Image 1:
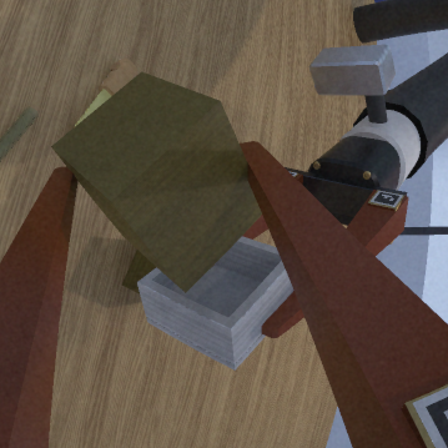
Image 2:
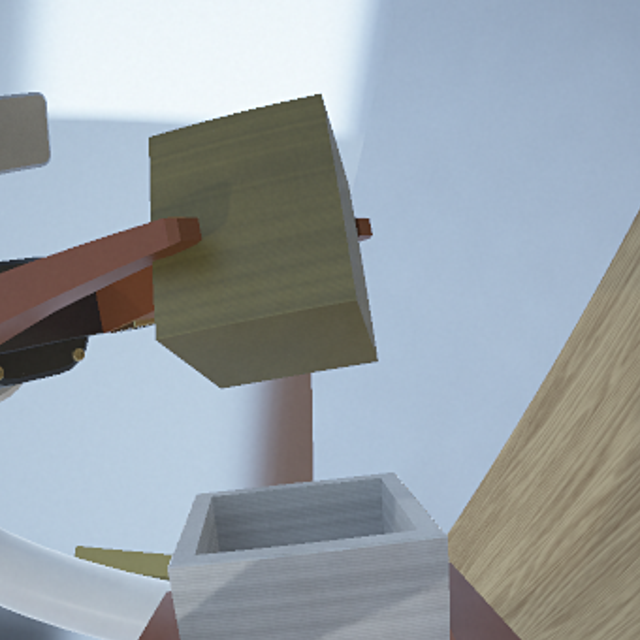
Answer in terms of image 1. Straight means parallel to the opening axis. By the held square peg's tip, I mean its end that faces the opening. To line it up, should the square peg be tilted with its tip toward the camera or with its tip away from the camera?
Tilt it 16° with its tip toward the camera.

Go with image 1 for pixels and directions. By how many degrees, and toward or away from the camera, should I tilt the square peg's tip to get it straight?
16 degrees, toward the camera.

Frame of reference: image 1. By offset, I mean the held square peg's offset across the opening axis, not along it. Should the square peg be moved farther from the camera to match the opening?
Yes

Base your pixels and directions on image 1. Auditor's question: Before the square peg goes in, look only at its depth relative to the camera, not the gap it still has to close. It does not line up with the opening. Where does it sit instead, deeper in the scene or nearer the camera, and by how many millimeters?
Nearer the camera, 9.5 mm

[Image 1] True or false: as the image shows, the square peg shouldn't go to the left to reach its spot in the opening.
True

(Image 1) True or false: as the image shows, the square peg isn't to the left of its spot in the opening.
False

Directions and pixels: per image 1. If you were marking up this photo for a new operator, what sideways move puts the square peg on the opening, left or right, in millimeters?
Right, 7.8 mm

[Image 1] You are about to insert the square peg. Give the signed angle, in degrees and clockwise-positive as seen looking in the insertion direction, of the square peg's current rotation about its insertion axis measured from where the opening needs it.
+13°

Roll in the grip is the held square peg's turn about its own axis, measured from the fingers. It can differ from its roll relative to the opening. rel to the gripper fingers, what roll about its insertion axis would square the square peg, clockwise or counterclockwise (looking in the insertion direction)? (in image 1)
clockwise

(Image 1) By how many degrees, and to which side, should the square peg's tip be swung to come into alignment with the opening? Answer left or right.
15 degrees, left
